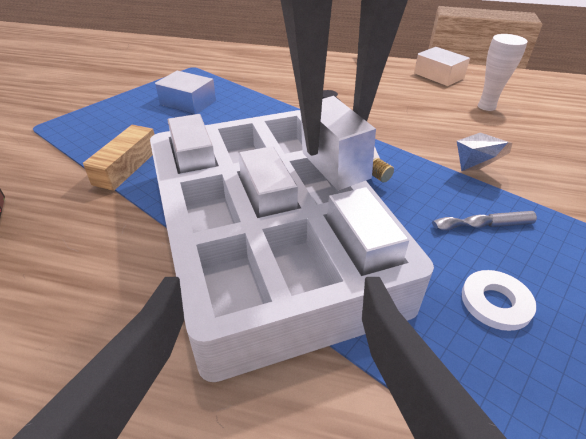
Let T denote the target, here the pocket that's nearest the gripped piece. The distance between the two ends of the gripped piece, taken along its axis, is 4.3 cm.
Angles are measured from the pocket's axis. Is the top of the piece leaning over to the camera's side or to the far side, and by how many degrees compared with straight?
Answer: To the camera's side, 1.6 degrees.
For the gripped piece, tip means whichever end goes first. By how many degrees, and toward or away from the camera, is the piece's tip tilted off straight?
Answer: 1.6 degrees, away from the camera.
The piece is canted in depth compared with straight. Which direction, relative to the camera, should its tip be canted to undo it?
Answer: Toward the camera
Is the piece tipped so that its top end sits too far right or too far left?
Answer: left
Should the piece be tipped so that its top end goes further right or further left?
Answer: right
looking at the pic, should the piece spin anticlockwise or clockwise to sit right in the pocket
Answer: clockwise
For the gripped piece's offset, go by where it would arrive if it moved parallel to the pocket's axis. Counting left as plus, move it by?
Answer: 10 mm
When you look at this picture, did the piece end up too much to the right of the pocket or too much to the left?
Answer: right
